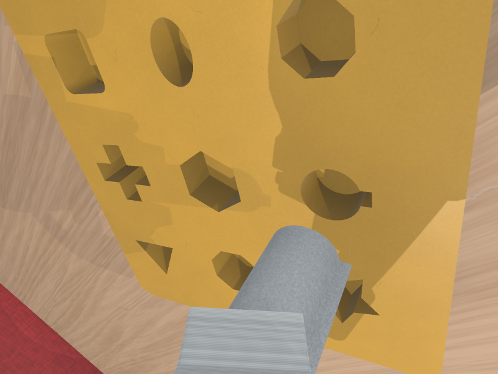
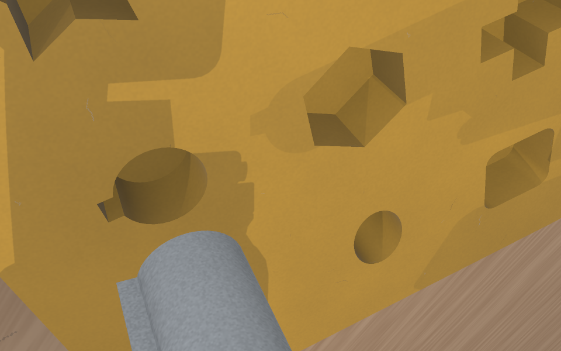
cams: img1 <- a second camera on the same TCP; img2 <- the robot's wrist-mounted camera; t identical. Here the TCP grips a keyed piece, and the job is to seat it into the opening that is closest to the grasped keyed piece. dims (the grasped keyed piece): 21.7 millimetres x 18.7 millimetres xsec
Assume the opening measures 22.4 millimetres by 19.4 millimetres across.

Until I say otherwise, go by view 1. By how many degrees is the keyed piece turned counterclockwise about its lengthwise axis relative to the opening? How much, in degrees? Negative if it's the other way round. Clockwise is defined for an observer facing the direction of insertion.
-15

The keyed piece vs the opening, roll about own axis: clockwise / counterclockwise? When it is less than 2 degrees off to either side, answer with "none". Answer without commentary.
clockwise

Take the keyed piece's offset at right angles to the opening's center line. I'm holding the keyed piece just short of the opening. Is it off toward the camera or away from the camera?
It's off away from the camera.

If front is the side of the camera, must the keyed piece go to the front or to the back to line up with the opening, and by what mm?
To the front, 1 mm.
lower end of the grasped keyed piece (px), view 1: (304, 253)
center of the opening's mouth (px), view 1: (329, 195)
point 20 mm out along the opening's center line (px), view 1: (309, 236)
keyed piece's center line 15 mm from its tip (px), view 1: (282, 296)
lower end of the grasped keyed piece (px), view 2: (191, 272)
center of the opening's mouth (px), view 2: (161, 187)
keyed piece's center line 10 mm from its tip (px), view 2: (208, 317)
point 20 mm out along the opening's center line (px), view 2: (187, 253)
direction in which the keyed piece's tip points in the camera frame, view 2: [-0.38, -0.58, 0.72]
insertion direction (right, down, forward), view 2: [-0.38, -0.58, 0.72]
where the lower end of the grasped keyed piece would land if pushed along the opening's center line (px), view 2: (158, 184)
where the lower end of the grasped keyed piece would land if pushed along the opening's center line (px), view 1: (331, 198)
